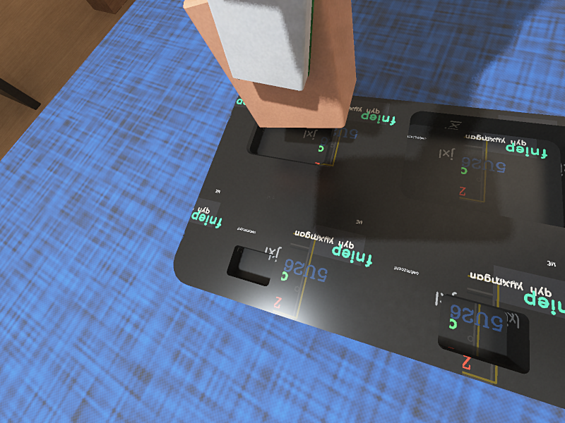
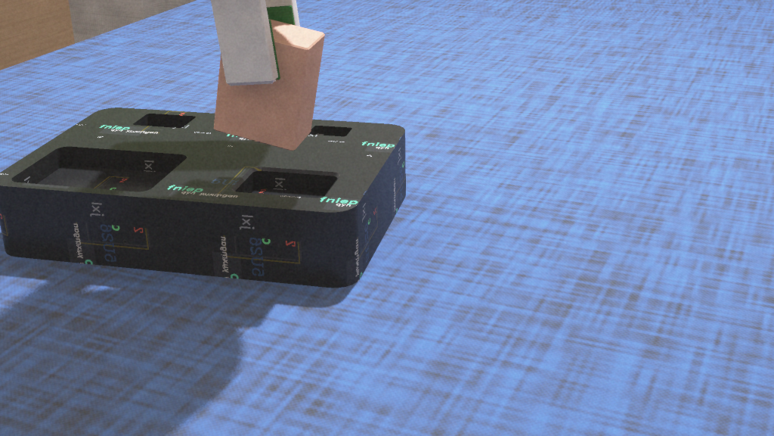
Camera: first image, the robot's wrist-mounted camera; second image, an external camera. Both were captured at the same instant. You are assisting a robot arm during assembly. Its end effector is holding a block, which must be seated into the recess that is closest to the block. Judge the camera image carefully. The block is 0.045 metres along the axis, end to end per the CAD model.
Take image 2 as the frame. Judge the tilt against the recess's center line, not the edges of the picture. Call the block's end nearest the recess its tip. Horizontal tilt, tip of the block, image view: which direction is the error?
Left
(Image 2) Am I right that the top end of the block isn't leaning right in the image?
No
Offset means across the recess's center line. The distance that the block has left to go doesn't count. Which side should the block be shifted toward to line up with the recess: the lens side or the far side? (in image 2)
the lens side
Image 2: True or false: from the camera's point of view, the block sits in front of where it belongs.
False
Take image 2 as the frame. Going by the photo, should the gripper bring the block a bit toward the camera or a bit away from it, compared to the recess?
A bit toward the camera, 4 mm.
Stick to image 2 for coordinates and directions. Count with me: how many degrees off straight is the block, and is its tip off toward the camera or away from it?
6 degrees, away from the camera.
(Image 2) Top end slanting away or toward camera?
toward
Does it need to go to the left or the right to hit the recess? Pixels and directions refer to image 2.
right
